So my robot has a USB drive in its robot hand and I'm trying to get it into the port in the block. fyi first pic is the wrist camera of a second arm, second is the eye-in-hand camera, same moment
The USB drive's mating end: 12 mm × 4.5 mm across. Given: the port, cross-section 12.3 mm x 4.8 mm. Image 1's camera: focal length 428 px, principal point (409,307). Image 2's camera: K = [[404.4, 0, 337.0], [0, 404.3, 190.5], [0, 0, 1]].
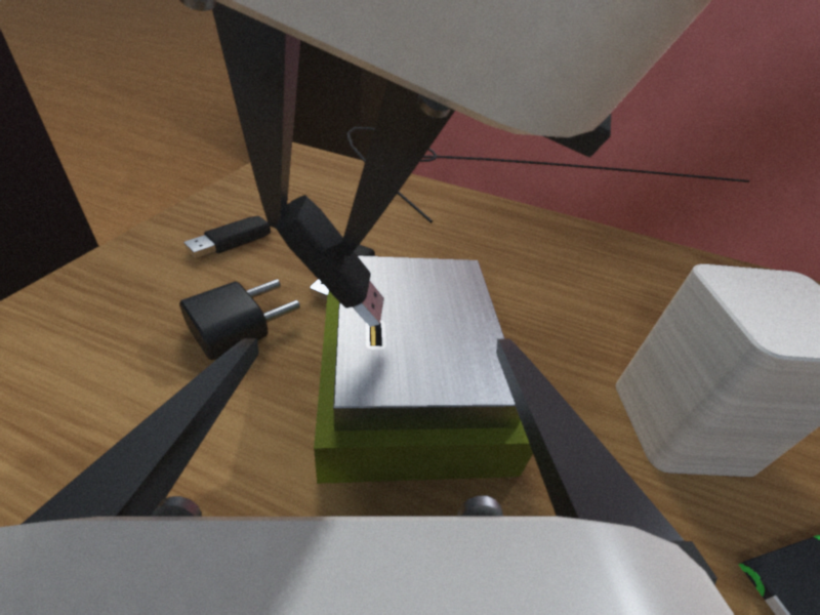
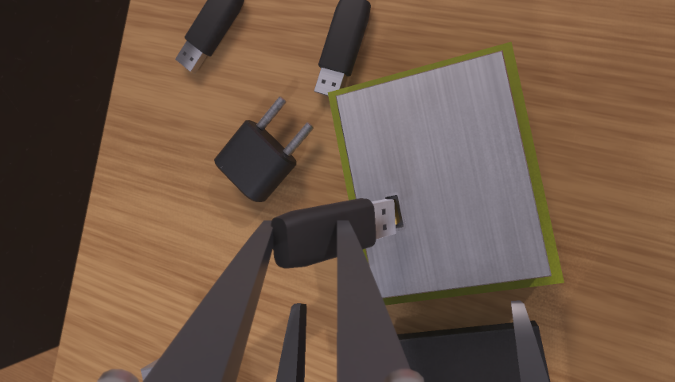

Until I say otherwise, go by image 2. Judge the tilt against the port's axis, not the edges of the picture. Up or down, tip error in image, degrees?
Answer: Up 7°

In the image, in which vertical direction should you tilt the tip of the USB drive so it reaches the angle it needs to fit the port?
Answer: Down

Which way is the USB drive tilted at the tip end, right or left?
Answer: Right

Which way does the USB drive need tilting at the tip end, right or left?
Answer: Left

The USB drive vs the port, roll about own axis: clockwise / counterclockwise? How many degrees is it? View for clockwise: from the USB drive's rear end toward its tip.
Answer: clockwise, 11°

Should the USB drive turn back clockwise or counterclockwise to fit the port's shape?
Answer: counterclockwise

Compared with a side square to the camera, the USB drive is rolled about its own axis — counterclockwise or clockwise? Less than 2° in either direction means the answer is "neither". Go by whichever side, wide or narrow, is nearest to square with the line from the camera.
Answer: clockwise

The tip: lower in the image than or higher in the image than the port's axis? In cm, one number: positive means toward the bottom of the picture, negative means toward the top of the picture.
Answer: +0.1
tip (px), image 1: (377,312)
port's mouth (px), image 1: (375,334)
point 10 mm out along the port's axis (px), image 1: (377,314)
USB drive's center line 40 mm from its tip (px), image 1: (304,226)
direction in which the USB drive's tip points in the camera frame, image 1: [0.48, 0.62, 0.62]
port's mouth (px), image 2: (394,212)
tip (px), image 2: (390,216)
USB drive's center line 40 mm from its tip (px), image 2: (296,239)
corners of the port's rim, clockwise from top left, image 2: (384,197), (397,194), (403,227), (391,229)
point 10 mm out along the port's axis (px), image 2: (390,213)
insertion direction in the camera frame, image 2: [0.27, 0.00, 0.96]
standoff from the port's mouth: 1.2 cm
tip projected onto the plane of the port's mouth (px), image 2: (394,214)
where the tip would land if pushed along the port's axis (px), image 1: (375,336)

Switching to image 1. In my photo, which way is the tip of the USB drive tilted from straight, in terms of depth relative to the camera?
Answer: Away from the camera

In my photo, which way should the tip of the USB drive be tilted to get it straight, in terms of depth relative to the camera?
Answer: Toward the camera
